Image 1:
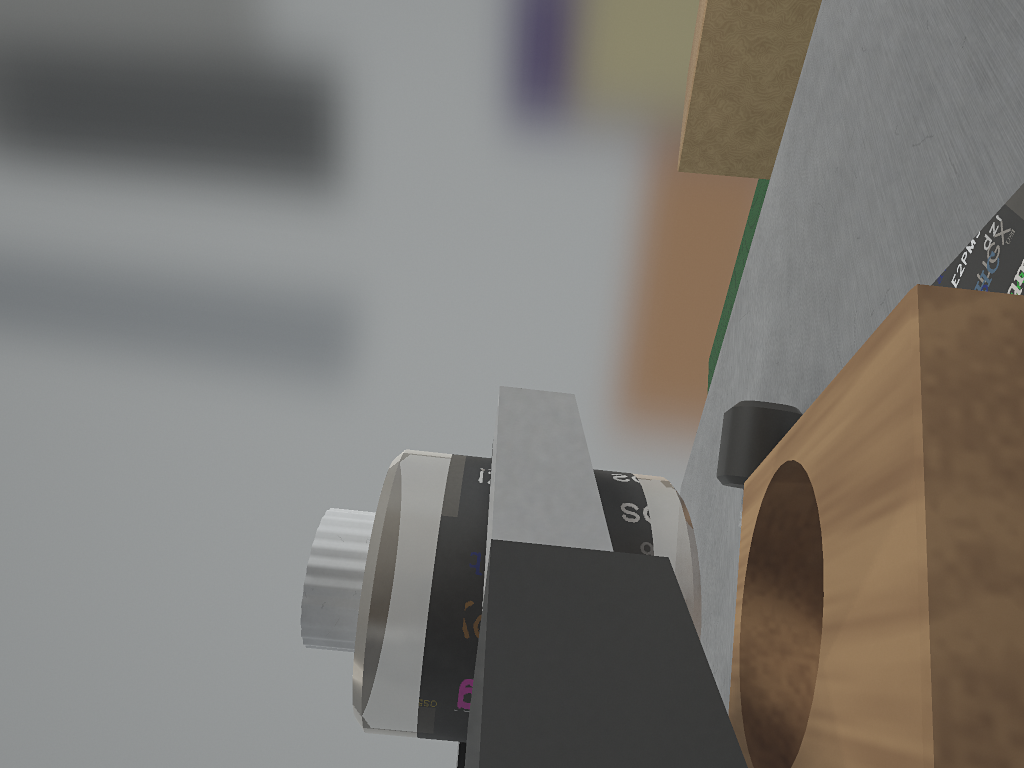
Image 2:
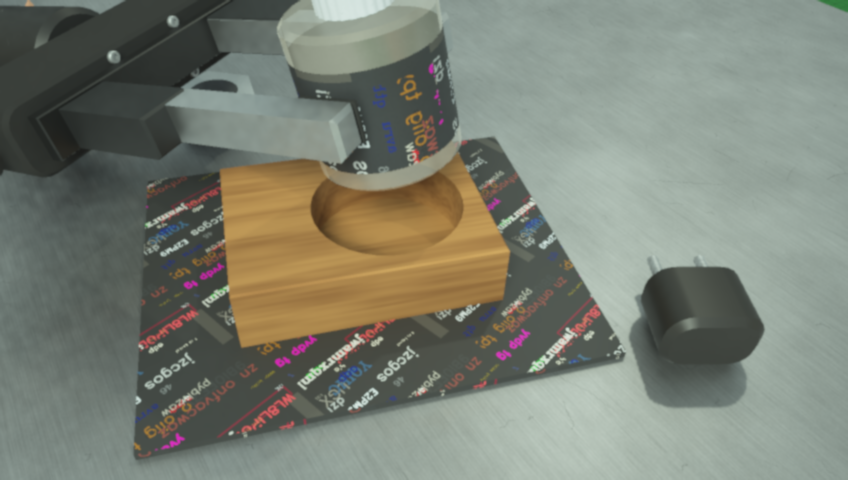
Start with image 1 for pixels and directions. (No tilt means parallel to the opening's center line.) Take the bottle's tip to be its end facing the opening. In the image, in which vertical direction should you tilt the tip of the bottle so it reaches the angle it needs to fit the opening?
Down
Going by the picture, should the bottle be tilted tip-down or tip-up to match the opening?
tip-down
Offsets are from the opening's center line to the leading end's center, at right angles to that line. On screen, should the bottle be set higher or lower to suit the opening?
higher
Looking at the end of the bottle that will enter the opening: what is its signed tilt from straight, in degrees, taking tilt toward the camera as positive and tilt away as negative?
-11°
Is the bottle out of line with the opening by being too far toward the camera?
No
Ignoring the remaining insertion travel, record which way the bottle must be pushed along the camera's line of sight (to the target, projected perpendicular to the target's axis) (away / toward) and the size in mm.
Toward, 2.4 mm
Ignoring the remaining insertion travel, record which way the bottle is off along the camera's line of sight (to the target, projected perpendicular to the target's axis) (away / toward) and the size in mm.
Away, 2.4 mm
